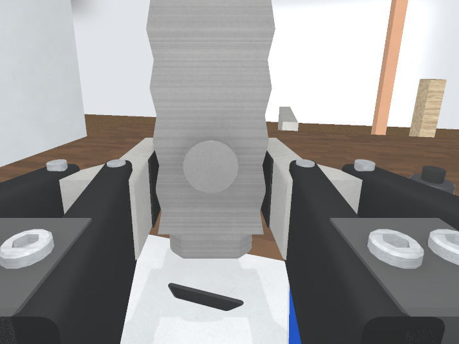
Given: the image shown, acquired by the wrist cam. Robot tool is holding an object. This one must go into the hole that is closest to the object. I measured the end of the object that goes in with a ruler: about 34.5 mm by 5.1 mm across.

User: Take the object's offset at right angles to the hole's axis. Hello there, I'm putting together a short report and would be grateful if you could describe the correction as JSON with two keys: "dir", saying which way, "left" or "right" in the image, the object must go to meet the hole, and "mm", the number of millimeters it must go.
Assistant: {"dir": "left", "mm": 4}

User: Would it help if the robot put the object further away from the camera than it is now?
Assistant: Yes

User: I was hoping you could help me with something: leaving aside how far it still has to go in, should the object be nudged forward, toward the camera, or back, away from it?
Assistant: back

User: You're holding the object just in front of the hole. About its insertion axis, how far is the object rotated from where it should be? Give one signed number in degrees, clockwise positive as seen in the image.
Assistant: -17°

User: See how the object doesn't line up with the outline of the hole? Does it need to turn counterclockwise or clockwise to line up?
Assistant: clockwise
